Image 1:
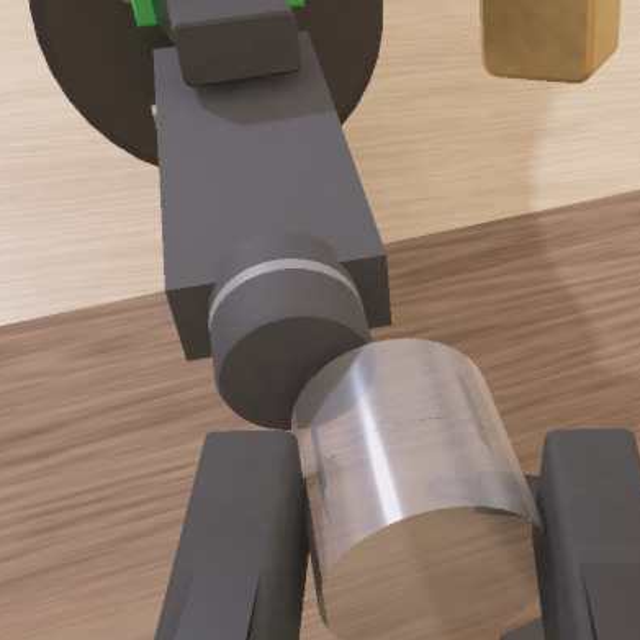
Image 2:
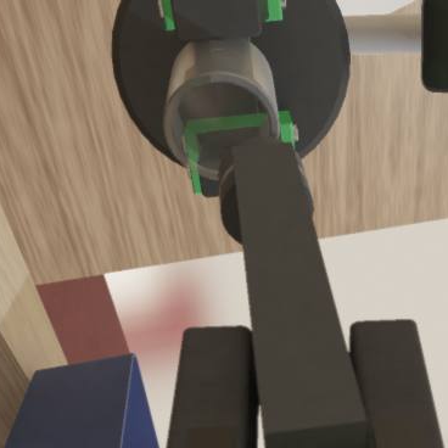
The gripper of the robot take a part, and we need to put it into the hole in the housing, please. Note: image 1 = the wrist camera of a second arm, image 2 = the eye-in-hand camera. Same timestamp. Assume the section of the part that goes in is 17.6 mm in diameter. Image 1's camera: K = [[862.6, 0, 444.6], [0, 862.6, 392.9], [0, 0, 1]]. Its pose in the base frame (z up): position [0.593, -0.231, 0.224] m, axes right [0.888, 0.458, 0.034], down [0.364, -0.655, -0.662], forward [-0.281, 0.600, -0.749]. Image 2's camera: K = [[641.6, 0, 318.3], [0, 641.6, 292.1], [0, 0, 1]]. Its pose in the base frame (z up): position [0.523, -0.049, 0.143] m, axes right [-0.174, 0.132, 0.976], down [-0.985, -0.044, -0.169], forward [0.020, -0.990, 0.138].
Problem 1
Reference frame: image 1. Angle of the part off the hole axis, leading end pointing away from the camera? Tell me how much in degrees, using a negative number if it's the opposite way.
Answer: 2.4
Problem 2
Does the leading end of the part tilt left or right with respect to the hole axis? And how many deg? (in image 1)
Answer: right, 0.9°
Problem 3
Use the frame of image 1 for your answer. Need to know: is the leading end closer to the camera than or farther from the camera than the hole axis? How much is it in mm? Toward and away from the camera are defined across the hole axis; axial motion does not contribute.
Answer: closer, 7.6 mm
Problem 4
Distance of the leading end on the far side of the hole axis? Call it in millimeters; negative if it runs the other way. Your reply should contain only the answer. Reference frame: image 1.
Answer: -7.6
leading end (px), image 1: [298, 376]
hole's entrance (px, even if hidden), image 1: [391, 414]
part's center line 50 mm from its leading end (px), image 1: [253, 148]
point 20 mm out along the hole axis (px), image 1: [362, 311]
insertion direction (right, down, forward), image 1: [0.23, 0.66, -0.71]
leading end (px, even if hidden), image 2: [261, 173]
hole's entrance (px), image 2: [222, 129]
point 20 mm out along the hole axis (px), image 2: [221, 178]
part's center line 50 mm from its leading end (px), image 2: [290, 340]
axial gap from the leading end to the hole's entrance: 1.3 mm
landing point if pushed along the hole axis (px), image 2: [260, 170]
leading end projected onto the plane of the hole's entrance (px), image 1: [299, 384]
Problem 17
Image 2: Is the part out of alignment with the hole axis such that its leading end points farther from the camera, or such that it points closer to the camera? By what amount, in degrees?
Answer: closer, 0.9°
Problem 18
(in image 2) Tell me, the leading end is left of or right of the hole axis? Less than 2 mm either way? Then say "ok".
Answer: right
